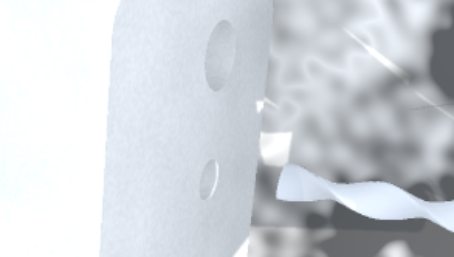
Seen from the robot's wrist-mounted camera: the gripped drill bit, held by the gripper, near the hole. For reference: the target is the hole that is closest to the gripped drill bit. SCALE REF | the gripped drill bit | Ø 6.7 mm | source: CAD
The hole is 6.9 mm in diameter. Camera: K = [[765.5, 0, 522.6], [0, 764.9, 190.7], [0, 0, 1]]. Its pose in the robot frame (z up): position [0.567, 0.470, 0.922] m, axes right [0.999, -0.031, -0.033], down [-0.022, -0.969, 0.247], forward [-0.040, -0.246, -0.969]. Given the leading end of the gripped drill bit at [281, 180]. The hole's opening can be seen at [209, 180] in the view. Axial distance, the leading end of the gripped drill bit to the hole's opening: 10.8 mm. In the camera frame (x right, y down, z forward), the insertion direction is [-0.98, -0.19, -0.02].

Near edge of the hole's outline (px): [201, 178]
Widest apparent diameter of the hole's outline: 40 px
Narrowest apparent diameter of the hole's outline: 16 px
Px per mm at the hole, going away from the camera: 2.3
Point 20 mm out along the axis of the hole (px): [324, 202]
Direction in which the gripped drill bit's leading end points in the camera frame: [-0.98, -0.20, 0.00]
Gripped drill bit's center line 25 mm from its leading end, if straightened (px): [420, 207]
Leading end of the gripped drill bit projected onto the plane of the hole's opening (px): [221, 168]
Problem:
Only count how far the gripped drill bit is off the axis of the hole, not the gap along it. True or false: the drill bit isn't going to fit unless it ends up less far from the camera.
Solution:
True
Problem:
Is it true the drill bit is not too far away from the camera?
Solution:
No
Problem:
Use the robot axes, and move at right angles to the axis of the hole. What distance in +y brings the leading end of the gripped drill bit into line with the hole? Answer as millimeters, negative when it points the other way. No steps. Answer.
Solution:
-0.9
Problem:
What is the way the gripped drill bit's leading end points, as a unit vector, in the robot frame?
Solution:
[-0.97, 0.22, -0.02]
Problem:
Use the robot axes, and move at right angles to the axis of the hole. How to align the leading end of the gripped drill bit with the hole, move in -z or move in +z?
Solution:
+z
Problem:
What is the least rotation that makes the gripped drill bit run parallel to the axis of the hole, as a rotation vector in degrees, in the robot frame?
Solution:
[0, 1, 0]
